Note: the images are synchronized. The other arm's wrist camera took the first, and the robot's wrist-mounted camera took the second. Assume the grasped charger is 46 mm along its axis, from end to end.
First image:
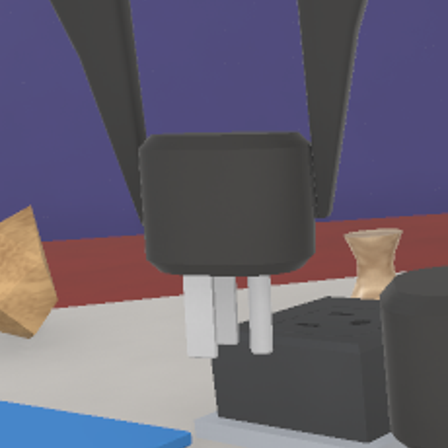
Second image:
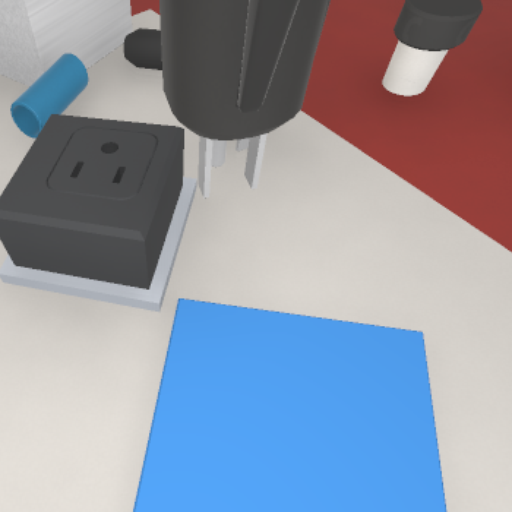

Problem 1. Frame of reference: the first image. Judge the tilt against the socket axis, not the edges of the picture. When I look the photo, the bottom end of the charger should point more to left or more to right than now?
right

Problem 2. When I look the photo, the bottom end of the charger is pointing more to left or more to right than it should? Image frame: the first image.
left

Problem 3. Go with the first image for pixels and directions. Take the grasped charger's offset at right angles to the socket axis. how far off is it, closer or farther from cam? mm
closer, 24 mm

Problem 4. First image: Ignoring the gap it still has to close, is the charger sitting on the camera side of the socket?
Yes

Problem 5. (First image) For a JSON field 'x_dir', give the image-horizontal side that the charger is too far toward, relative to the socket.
left
